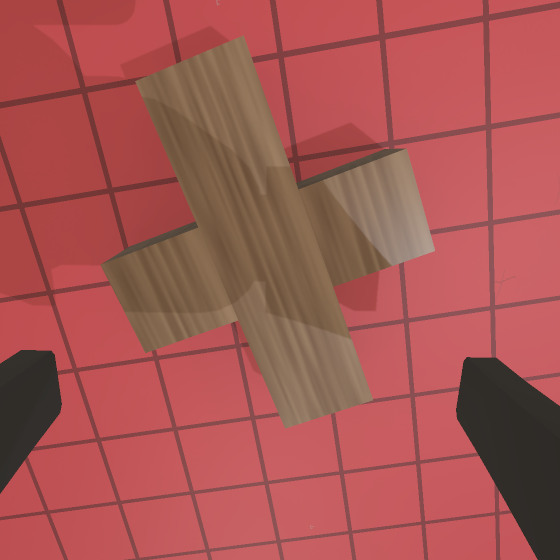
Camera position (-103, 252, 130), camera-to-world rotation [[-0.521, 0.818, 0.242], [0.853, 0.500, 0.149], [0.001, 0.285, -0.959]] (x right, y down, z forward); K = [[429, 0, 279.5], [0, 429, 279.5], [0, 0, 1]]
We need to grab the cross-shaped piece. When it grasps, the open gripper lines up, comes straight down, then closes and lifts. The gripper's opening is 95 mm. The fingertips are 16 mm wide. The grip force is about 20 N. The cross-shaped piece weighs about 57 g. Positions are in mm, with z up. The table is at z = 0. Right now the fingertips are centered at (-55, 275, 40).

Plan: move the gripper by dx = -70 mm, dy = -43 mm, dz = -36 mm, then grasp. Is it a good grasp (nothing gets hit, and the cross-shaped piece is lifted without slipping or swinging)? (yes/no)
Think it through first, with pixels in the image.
Open fingertips: (80, 29) and (443, 37)
Their height above the table: 4 mm
Way in: clear.
The fingers overlap it by 18 mm from their tips.
They only catch its edge, so the first finger pushes it aside.
Answer: no

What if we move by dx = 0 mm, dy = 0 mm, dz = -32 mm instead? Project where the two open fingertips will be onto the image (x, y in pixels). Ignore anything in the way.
(109, 327) and (418, 332)
